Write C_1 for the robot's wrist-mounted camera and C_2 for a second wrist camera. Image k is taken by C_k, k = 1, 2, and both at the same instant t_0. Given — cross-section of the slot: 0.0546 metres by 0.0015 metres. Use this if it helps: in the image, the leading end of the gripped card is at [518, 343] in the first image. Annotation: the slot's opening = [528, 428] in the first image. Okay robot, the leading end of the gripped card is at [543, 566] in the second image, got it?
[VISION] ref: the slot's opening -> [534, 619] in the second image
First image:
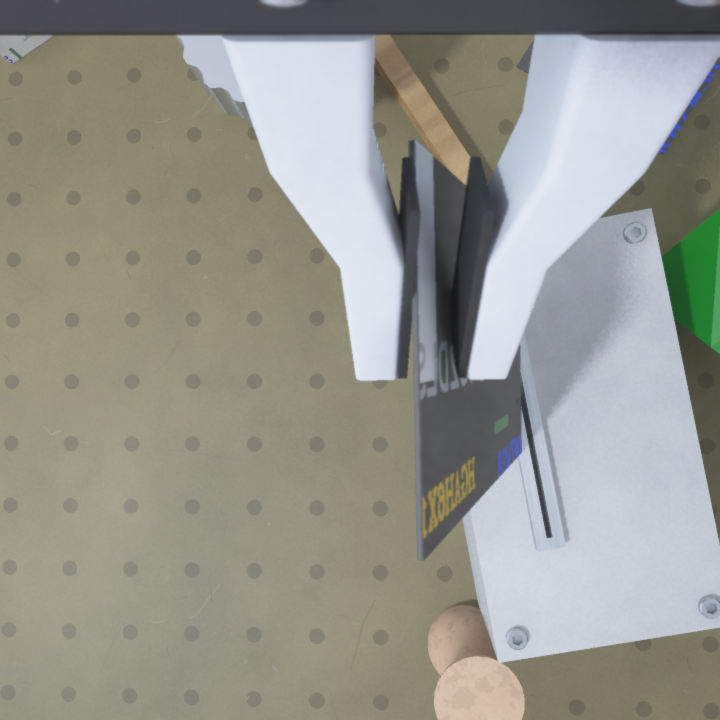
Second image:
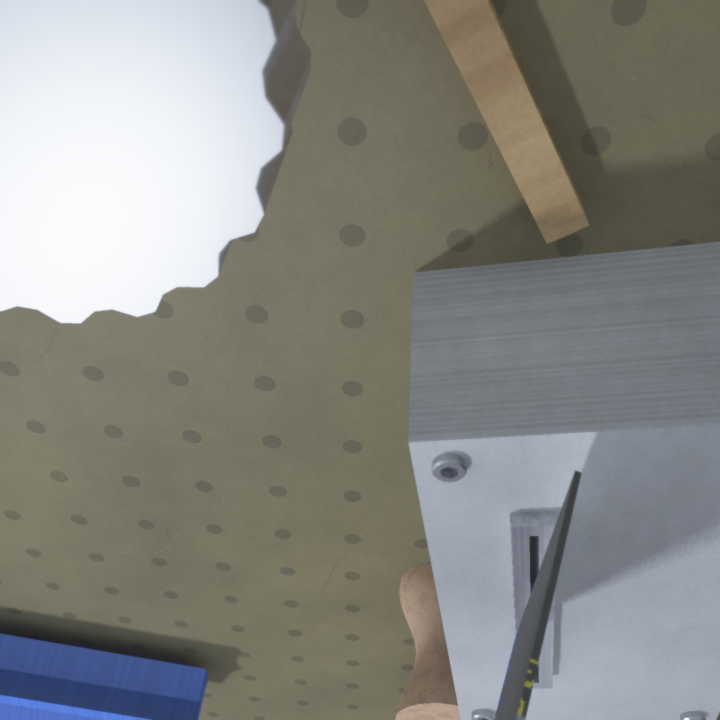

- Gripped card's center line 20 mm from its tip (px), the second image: [514, 684]
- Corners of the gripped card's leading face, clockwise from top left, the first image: [514, 238], [518, 238], [521, 446], [518, 446]
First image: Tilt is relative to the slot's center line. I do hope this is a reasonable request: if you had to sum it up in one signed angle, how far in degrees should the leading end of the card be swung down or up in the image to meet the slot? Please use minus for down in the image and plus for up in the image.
-4°
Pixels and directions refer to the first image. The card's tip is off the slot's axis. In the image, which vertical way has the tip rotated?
Up
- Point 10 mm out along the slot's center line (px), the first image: [536, 431]
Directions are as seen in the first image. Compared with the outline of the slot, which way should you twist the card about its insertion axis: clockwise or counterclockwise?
Twist it counterclockwise.
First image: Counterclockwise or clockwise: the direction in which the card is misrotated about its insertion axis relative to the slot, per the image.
clockwise
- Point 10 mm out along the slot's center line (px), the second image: [541, 673]
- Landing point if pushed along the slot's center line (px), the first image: [517, 343]
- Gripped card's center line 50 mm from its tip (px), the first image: [475, 347]
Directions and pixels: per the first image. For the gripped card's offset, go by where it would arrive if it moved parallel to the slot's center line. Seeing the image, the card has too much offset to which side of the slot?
The left
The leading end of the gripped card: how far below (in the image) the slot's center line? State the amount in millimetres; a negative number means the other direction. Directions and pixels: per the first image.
-21.0
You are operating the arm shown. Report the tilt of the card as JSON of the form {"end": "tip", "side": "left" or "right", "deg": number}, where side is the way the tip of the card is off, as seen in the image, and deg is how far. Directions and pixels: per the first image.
{"end": "tip", "side": "right", "deg": 18}
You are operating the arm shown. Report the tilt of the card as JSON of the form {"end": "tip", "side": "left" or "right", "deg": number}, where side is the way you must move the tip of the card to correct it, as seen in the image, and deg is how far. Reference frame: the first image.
{"end": "tip", "side": "left", "deg": 18}
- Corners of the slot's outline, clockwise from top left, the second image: [529, 539], [539, 538], [539, 681], [531, 681]
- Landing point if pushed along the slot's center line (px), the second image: [541, 556]
